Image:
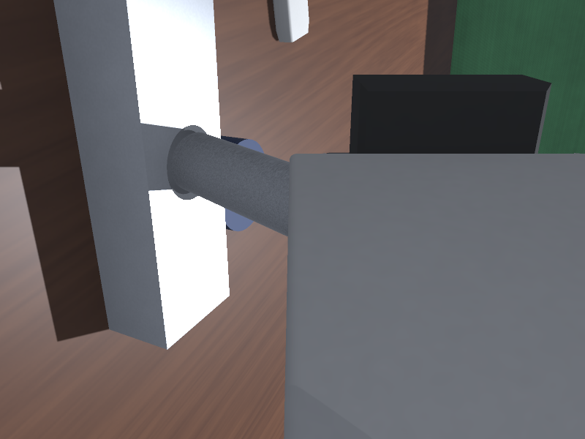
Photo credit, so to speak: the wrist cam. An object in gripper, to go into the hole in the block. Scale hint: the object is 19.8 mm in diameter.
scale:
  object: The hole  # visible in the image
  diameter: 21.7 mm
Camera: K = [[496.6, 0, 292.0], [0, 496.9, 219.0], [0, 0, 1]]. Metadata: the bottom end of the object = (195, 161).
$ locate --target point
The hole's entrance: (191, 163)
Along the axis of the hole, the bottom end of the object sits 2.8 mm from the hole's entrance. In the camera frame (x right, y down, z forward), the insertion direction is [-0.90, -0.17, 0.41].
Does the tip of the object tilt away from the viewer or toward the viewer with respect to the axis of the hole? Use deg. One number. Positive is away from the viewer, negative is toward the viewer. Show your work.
If it were straight, the object would be seen about 54° from end-on
It's seen about 42° from end-on
Its back end leans 54 - 42 = 12° toward the viewer, so its tip points away from the viewer
Answer: 12

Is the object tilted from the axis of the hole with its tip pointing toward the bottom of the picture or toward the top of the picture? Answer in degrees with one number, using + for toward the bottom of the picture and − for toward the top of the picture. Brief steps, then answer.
Tip at (195, 161)
30 mm back along its center line: (260, 187)
If it were straight, that would be at (275, 173)
The difference has a component of 15.5 px toward the bottom of the picture
At about 3.33 px/mm, that's 15.5 / 3.33 = 4.7 mm
Its back end leans asin(4.7 / 30) = 9° that way, so its tip points toward the top of the picture
Answer: -9

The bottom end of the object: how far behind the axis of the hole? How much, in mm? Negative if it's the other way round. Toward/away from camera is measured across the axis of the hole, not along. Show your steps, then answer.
Tip at (195, 161), hole at (191, 163)
Gap along the axis ≈ 2.8 mm
Pushed straight in, it lands at (188, 160)
Its miss has a component of 3.1 px toward the viewer
Scale that way ≈ 1.82 px/mm
Offset = 3.1 / 1.82 = 1.7 mm
Answer: -1.7

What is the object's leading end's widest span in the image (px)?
60 px

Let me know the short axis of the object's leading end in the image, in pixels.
45 px

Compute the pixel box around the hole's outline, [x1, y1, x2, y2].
[170, 130, 210, 194]

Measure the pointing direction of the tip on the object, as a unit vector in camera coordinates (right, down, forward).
[-0.75, -0.32, 0.57]

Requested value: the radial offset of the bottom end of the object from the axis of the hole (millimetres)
1.8 mm
